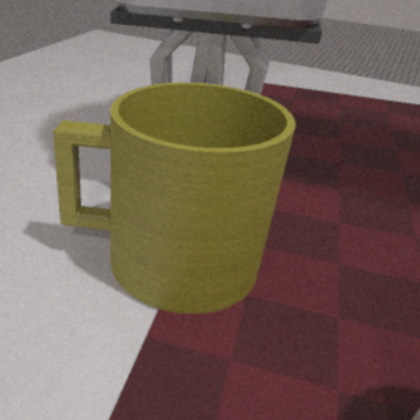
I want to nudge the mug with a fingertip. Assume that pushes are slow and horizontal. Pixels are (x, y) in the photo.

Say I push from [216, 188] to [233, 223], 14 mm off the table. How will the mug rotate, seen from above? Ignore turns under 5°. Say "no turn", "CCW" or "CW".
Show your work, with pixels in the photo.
In the photo, it goes mostly down.
The center of mass is at [178, 205]. Projected to the push's height, it's at [174, 241].
The push's line passes right of the center of mass.
Pushing down, right of the center of mass, turns it clockwise.
Answer: CW
